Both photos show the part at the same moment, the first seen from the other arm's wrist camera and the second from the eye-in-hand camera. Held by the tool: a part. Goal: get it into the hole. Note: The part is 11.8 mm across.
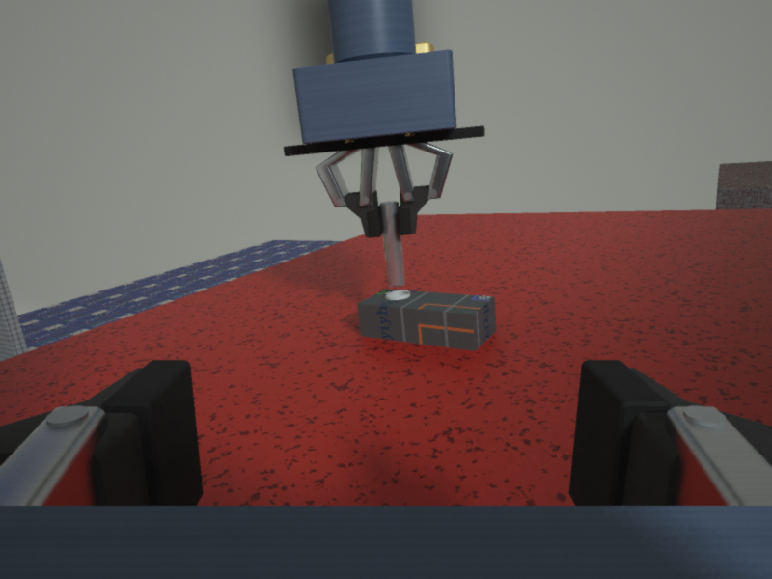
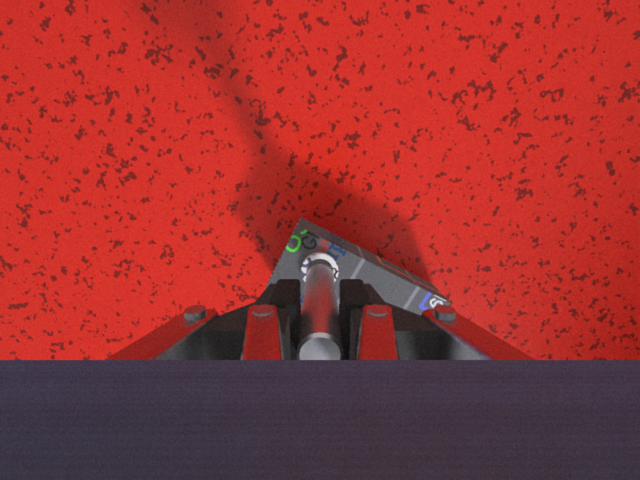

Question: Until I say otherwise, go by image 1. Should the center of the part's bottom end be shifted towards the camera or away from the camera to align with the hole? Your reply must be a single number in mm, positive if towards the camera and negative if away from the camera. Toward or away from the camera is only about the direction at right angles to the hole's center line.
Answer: 0.0
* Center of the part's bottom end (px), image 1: (396, 284)
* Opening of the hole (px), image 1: (397, 293)
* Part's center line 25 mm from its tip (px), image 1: (393, 246)
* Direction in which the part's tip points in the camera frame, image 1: [0.10, 0.96, 0.27]
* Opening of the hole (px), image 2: (319, 271)
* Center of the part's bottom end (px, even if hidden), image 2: (320, 276)
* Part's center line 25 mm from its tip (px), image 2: (320, 303)
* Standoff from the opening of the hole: 6.1 mm
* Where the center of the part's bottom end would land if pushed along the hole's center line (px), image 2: (320, 271)
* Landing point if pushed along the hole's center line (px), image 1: (397, 293)
